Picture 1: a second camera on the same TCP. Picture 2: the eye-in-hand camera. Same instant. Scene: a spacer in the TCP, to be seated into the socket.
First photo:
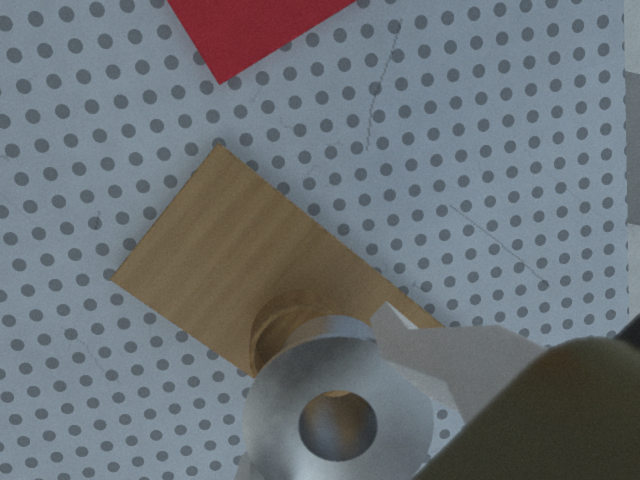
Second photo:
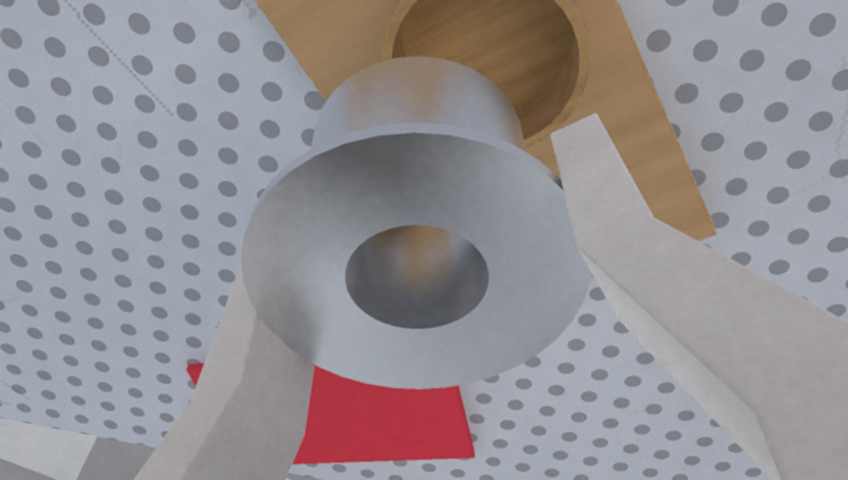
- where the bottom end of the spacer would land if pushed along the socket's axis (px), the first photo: (324, 335)
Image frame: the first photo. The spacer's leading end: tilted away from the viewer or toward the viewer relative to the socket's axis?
away
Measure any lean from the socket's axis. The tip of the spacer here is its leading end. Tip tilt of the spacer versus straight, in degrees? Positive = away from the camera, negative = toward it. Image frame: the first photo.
+2.2°
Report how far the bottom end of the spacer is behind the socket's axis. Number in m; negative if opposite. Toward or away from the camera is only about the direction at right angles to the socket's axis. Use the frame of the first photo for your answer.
-0.0052
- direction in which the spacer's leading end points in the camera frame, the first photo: [0.00, -0.20, 0.98]
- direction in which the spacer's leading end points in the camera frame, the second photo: [0.00, -0.66, 0.76]
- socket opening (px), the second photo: (484, 67)
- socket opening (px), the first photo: (302, 355)
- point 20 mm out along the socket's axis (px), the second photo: (479, 123)
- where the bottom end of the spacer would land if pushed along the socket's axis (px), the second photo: (431, 86)
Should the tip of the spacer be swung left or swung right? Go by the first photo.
It should be swung left.
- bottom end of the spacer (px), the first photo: (334, 368)
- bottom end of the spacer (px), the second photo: (418, 152)
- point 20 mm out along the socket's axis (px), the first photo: (308, 386)
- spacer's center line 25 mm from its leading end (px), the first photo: (337, 418)
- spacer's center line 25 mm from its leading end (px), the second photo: (417, 263)
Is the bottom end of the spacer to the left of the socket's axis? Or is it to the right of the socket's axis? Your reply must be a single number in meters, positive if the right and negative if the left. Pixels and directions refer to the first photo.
+0.0084
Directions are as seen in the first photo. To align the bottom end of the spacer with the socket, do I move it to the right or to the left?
left
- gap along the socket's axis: 0.0226 m
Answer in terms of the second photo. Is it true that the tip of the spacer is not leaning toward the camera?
No
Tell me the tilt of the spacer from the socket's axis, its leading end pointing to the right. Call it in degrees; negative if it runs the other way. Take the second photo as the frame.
-6.0
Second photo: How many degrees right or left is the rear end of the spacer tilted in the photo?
6.0° right.
